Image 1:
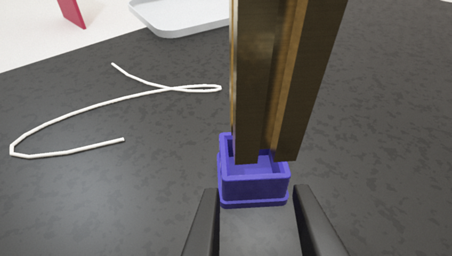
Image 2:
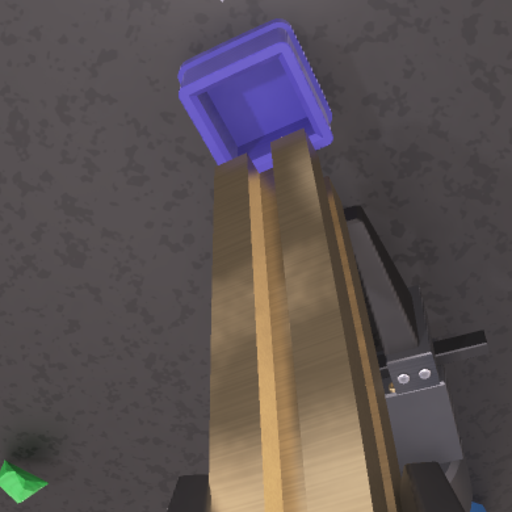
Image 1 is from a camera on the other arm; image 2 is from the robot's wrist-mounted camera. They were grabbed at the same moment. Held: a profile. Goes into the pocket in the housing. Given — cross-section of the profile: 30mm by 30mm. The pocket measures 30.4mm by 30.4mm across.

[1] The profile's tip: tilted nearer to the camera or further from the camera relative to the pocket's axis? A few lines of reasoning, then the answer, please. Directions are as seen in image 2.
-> If it were straight, the profile would be seen about 27° from end-on
It's seen about 33° from end-on
Its tail end leans 33 - 27 = 6° further from the camera, so its tip points nearer to the camera
Answer: Nearer
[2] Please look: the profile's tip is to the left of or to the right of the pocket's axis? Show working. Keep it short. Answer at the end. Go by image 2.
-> Tip at (279, 184), pocket at (257, 116)
Gap along the axis ≈ 26.4 mm
Pushed straight in, it lands at (276, 150)
Its miss has a component of 16.9 px to the right
Scale that way ≈ 2.92 px/mm
Offset = 16.9 / 2.92 = 5.8 mm
Answer: Right
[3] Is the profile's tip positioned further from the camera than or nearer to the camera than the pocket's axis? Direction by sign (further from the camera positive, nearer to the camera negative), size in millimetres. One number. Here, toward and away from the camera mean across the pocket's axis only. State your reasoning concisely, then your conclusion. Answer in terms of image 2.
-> Image 2: tip at (279, 184), pocket at (257, 116)
Image 1: tip at (260, 139), pocket at (252, 153)
Let g be the gap along the axis, d the offset away from image 2's camera, and s the offset to the right in image 2
s ≈ 5.8 mm
In image 2 it looks 21.5 mm out along the axis: 0.36 g + 0.93 d - 0.03 s = 21.5
In image 1 it looks 7.6 mm out along the axis: 0.68 g - 0.73 d - 0.13 s = 7.6
Solving: g = 26.4 mm, d = 13.1 mm
Answer: 13.1
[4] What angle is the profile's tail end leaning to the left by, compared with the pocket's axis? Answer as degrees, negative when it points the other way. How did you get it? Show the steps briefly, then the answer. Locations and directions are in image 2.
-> Tip at (279, 184)
50 mm back along its center line: (292, 291)
If it were straight, that would be at (287, 275)
The difference has a component of 4.0 px to the right
At about 3.96 px/mm, that's 4.0 / 3.96 = 1.0 mm
Its tail end leans asin(1.0 / 50) = 1° that way, so its tip points to the left
Answer: -1
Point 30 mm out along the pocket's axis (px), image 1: (256, 116)
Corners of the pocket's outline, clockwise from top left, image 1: (227, 137), (271, 135), (281, 170), (230, 173)
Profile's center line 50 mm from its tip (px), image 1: (271, 55)
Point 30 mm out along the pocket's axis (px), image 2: (258, 152)
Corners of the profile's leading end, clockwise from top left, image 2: (214, 167), (303, 127), (341, 201), (257, 235)
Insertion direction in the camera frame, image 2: [0.01, -0.63, 0.77]
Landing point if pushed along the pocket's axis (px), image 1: (256, 170)
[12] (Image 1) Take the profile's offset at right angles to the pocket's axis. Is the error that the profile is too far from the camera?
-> No
